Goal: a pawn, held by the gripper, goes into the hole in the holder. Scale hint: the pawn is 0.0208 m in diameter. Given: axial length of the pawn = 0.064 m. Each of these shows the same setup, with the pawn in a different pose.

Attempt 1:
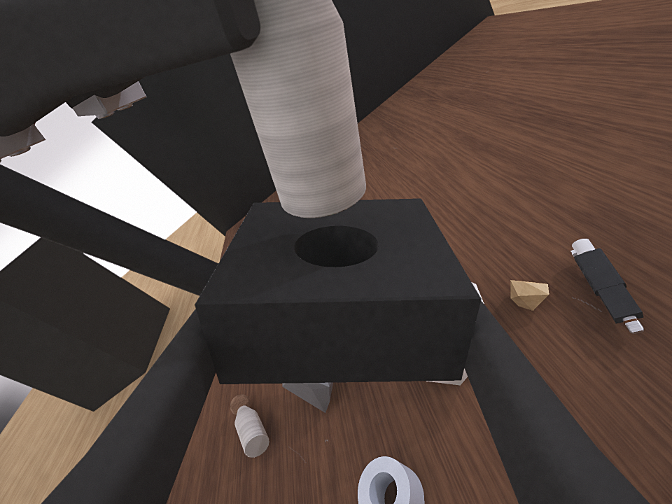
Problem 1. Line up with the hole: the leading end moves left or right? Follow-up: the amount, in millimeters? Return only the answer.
3 mm right
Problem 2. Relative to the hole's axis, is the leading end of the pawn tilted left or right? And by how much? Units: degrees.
9° right

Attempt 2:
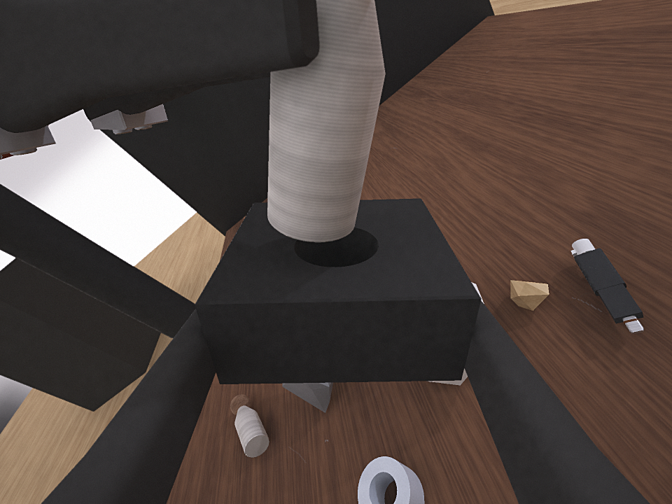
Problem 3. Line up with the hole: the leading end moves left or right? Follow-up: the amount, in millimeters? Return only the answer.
6 mm right
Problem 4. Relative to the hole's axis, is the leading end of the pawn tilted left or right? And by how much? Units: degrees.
9° left

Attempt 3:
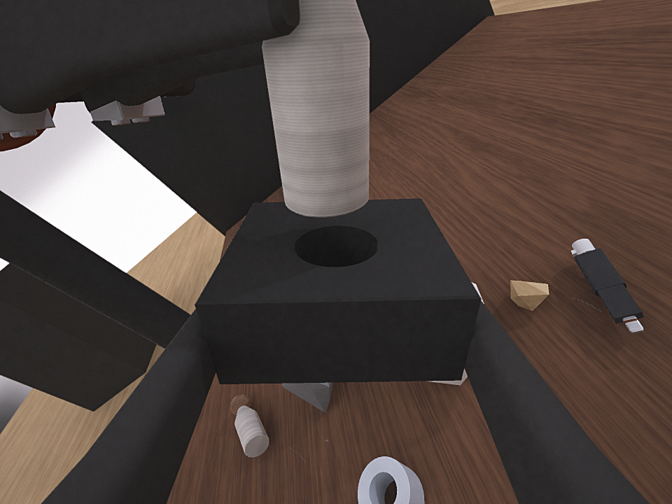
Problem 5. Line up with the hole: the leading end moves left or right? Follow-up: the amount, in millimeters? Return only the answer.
2 mm right
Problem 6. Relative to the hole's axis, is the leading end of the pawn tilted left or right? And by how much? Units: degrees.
1° right

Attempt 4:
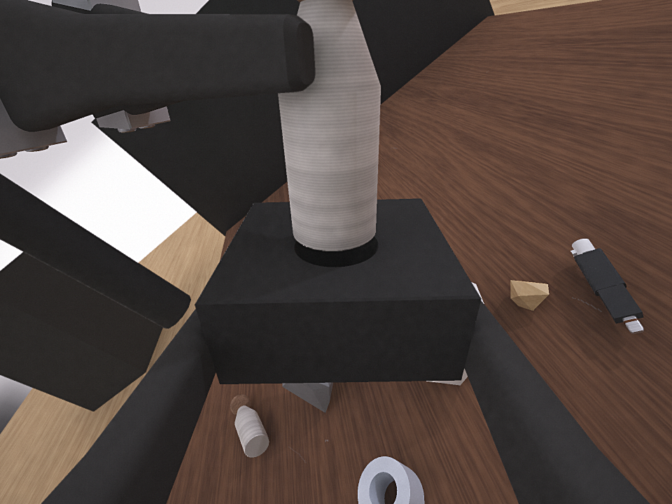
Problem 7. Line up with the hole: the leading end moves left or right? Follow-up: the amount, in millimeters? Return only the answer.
0 mm
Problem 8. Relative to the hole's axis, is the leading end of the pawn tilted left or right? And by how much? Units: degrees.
0°
